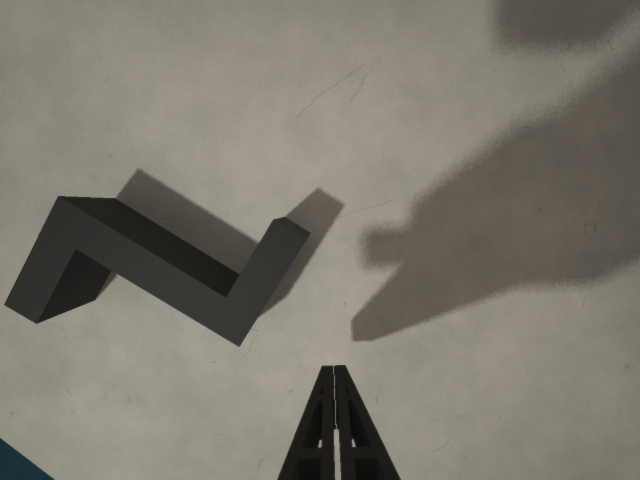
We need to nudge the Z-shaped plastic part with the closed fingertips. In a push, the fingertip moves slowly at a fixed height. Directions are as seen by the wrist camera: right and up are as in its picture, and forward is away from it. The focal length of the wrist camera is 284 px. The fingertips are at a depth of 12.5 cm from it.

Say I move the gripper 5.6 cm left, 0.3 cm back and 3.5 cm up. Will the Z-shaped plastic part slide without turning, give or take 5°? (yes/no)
yes

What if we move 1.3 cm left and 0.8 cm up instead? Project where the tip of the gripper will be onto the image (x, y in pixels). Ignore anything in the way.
(304, 359)

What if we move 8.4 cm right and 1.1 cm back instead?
(544, 390)
